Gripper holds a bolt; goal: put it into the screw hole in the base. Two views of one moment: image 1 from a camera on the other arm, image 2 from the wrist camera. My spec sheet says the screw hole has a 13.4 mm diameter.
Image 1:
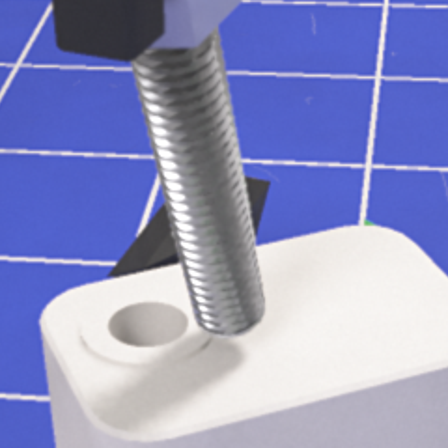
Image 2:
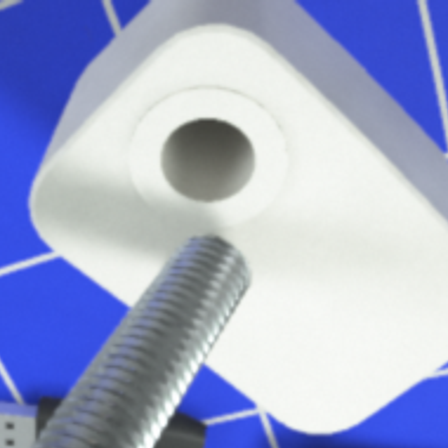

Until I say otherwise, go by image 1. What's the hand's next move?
Swing the bolt's tail end 7° to the right and 17° away from the viewer, pivoting on its leading end. Shift the bolt 13 mm to the left and 6 mm away from the viewer. Then guide it straight in.
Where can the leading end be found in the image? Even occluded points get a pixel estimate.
(230, 311)
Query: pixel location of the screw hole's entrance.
(148, 323)
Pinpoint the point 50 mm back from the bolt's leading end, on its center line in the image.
(179, 69)
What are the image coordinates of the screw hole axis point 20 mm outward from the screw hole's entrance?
(140, 216)
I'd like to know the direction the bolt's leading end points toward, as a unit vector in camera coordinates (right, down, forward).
[0.14, 0.52, 0.84]
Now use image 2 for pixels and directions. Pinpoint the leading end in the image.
(213, 267)
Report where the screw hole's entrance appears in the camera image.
(207, 160)
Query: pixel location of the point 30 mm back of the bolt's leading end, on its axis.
(128, 393)
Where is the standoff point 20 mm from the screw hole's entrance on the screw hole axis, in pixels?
(202, 227)
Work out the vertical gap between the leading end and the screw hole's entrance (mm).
6 mm
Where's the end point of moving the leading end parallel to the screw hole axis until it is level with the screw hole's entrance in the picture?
(214, 248)
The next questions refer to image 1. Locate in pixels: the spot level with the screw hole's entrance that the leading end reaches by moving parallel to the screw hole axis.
(230, 340)
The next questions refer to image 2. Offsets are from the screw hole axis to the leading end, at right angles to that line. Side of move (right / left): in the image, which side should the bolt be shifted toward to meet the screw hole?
Left
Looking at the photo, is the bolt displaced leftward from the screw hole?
No
